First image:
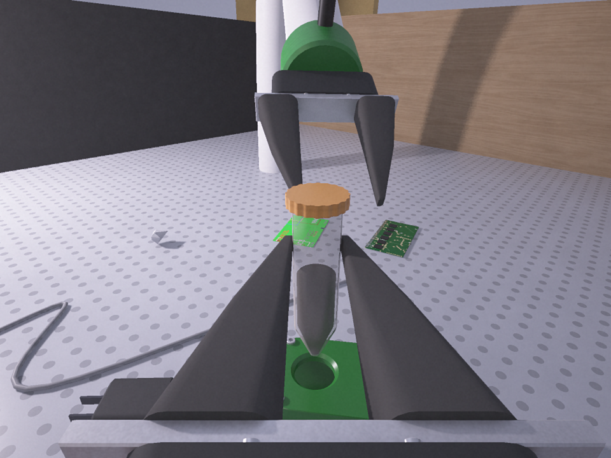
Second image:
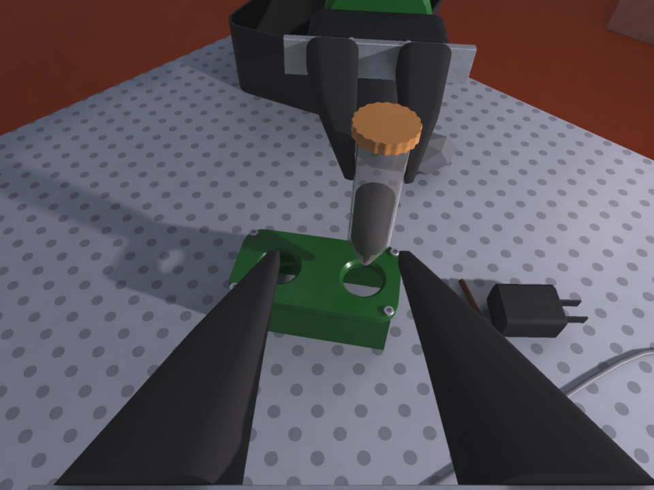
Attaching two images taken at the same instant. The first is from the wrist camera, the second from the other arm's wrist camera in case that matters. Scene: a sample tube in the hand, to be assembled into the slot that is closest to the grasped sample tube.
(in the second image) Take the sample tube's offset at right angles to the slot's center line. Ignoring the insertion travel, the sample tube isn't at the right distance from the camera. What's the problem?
It's too far from the camera.
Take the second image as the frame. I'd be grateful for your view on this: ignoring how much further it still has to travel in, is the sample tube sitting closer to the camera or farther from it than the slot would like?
farther
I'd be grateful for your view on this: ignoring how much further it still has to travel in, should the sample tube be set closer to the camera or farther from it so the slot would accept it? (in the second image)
closer
